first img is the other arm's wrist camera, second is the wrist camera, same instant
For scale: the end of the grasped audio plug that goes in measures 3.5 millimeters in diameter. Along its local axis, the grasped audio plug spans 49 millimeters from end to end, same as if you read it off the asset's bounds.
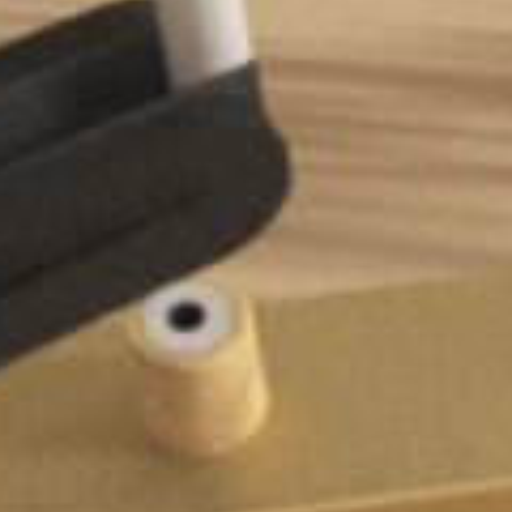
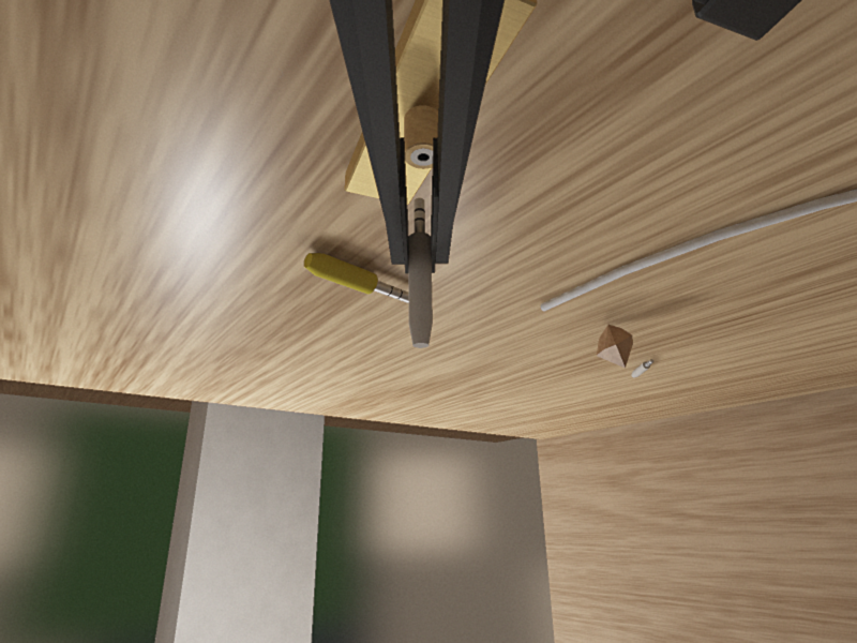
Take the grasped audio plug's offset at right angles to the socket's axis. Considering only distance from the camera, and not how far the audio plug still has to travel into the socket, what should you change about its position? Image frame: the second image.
Move it closer to the camera

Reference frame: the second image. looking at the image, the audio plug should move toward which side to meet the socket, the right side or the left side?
the right side
